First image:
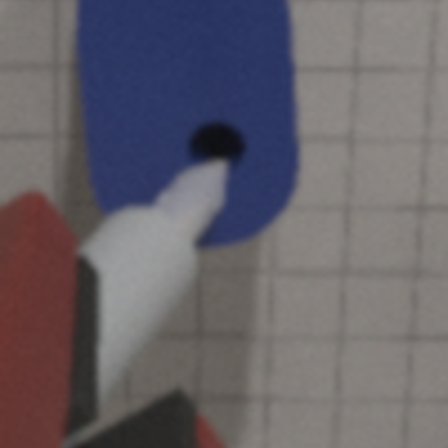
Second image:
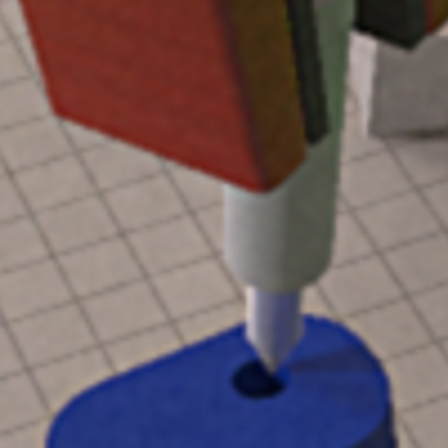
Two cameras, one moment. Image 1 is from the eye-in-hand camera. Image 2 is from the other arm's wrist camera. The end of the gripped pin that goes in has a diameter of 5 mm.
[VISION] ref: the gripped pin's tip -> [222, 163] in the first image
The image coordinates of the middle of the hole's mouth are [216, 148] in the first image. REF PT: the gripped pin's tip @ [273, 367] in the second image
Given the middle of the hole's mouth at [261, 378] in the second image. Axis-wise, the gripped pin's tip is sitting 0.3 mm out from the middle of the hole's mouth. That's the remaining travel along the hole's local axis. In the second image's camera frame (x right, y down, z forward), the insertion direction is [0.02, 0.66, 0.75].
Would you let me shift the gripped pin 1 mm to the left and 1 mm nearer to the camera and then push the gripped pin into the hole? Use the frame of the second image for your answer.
Not yet. Tilt the gripped pin's back end 6° to the left and 20° further from the camera, pivoting on its tip. Then make that move, and guide it straight in.
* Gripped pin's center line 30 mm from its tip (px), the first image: [118, 291]
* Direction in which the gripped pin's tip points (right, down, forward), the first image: [0.35, -0.35, 0.87]
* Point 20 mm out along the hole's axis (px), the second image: [234, 219]
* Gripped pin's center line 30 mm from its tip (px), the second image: [280, 204]
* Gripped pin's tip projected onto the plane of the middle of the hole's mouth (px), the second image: [273, 369]
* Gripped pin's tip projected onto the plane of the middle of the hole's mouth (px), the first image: [222, 162]
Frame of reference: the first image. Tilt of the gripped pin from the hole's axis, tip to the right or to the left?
Right
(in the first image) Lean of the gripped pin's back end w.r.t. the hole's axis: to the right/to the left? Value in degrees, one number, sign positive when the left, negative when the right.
20
